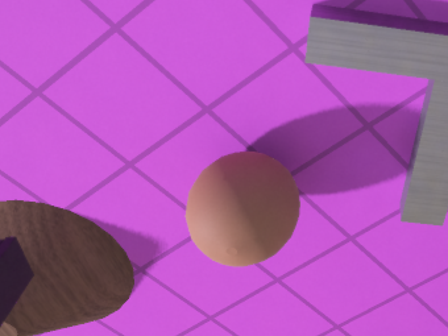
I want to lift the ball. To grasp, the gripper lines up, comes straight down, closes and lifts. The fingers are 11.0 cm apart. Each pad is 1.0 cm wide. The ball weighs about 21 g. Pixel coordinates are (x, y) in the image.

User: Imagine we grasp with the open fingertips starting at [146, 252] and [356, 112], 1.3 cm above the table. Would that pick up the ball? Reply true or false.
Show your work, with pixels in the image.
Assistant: Way in: clear.
The fingers overlap it by 2.8 cm from their tips.
Width at the pads: 3.9 cm
Once gripped, the pads press on it head-on.
Weight: about 21 g
Center of mass: [244, 207], 0.3 cm horizontally from the middle of where it's gripped
The pads can hold that.
Answer: true
